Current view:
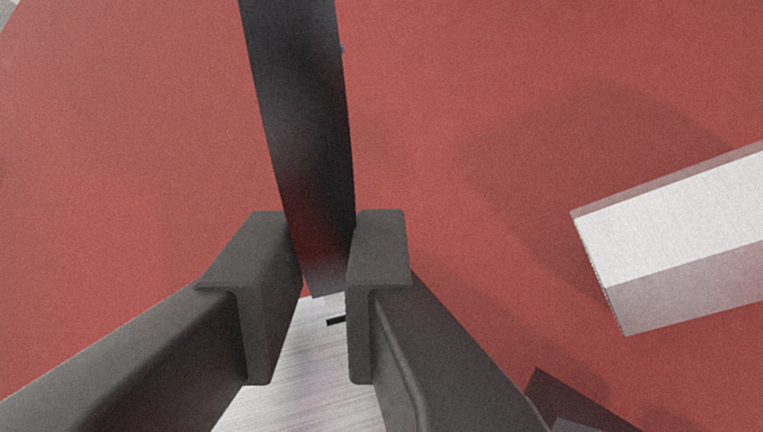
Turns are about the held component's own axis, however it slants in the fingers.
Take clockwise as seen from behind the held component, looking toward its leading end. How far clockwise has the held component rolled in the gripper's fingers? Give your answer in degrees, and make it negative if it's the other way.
-16
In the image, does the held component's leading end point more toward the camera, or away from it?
Away
